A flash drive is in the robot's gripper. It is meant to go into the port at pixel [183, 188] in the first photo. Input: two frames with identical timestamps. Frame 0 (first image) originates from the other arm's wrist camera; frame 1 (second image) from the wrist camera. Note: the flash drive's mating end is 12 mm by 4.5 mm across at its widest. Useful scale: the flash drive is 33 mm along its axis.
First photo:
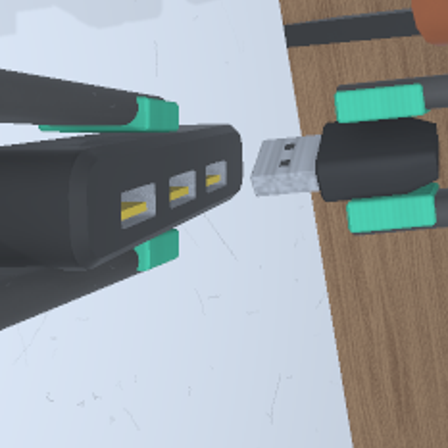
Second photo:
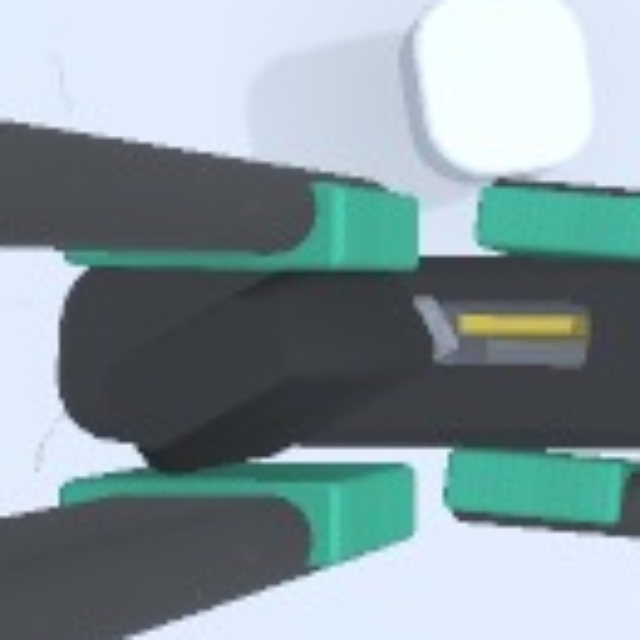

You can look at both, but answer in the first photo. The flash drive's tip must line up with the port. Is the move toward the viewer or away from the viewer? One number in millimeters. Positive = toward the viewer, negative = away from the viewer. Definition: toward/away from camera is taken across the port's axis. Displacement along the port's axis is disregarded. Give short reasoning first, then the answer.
The first photo: tip at [259, 167], port at [183, 188]
The second photo: tip at [381, 358], port at [513, 334]
Let g be the gap along the axis, d the offset away from the first photo's camera, and s the offset downward in the first photo
s ≈ -3.6 mm
In the first photo it looks 13.1 mm out along the axis: 0.95 g + 0.33 d = 13.1
In the second photo it looks 9.3 mm out along the axis: 0.32 g + 0.94 d + 0.09 s = 9.3
Solving: g = 11.6 mm, d = 6.3 mm
Answer: 6.3
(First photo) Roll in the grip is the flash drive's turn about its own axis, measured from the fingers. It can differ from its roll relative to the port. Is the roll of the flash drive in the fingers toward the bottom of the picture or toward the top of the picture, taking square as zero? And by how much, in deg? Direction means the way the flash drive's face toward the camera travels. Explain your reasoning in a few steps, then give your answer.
Across its tip, its midline runs from [256, 157] to [262, 177]
Square in the fingers, that would run from [257, 155] to [260, 180]
So it's rolled about 30° toward the bottom of the picture
Answer: 30° down
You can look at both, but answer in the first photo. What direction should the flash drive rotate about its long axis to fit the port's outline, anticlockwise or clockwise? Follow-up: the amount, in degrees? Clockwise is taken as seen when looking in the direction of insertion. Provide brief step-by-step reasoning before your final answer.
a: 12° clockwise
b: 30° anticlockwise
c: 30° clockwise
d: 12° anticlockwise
Across its tip, its midline runs from [256, 157] to [262, 177]
Matched to the port, that would run from [257, 155] to [260, 180]
So it's rolled about 30° anticlockwise
Answer: c
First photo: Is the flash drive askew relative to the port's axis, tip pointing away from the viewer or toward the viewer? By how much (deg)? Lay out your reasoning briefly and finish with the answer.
If it were straight, the flash drive would be seen about 76° from end-on
It's seen about 73° from end-on
Its back end leans 76 - 73 = 3° toward the viewer, so its tip points away from the viewer
Answer: 3° away
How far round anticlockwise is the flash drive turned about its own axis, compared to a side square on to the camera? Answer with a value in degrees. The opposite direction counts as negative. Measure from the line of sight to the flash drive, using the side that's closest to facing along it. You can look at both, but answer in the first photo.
34
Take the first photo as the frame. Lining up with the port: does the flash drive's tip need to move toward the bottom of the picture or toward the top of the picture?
down
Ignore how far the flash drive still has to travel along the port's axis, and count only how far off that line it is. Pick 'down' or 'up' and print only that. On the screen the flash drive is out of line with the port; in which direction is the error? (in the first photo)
up
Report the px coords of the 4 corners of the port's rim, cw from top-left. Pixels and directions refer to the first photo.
[169, 177], [194, 169], [195, 198], [170, 209]
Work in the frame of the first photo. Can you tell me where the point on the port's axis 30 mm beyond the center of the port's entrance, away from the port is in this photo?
[355, 186]
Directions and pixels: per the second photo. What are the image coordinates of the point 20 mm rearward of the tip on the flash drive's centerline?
[278, 366]
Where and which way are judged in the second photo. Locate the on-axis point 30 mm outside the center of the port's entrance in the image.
[372, 303]
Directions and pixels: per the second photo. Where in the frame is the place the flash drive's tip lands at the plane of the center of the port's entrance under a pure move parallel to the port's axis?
[435, 366]
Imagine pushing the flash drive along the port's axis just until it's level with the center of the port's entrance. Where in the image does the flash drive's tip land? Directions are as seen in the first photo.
[195, 168]
